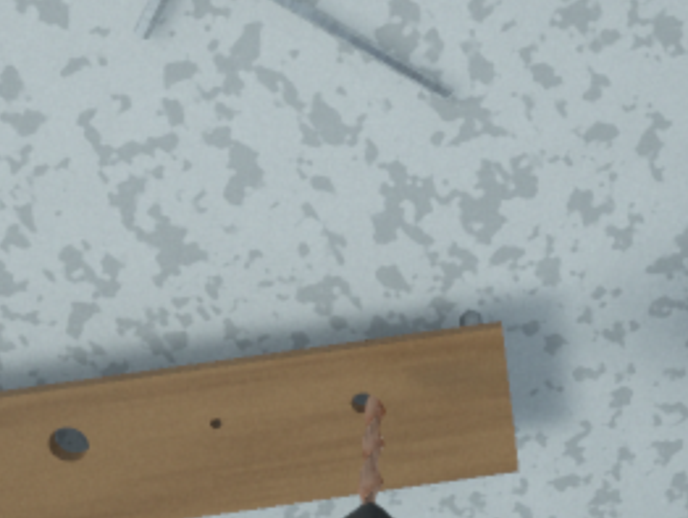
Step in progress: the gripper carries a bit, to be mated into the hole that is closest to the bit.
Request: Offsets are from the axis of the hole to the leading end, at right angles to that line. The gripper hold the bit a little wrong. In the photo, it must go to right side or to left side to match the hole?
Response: Left side
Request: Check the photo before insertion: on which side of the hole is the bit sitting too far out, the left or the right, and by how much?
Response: The right, 3 mm
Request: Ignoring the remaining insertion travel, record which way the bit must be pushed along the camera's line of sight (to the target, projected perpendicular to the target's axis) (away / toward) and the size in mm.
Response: Away, 5 mm
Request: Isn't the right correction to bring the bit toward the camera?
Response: No
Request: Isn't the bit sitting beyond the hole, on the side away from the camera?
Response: No
